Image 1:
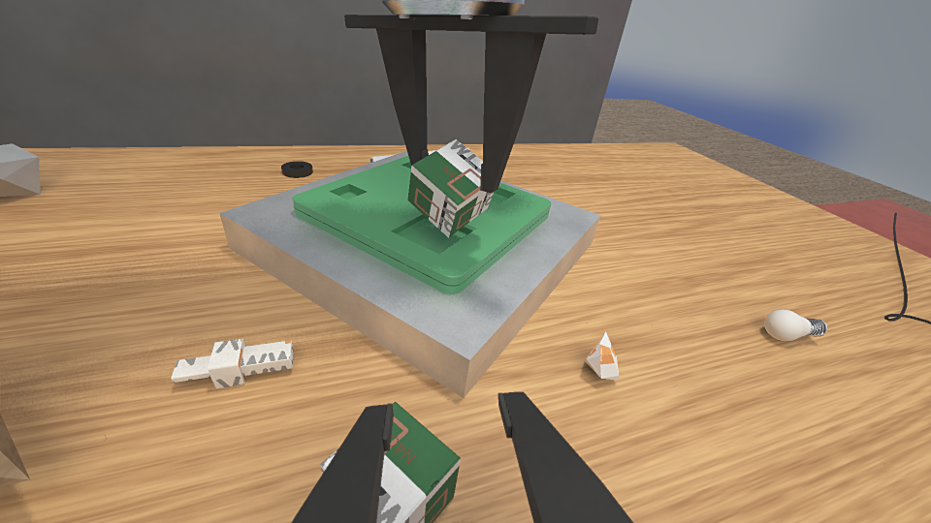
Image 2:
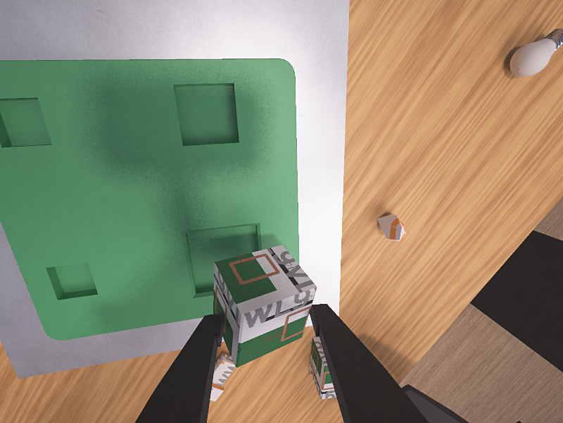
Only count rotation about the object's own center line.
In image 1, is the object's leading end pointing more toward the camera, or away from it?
away

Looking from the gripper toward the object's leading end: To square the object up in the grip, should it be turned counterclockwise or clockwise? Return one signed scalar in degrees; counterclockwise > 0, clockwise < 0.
10

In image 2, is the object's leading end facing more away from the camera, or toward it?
away

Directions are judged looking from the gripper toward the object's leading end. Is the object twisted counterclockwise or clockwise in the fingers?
clockwise
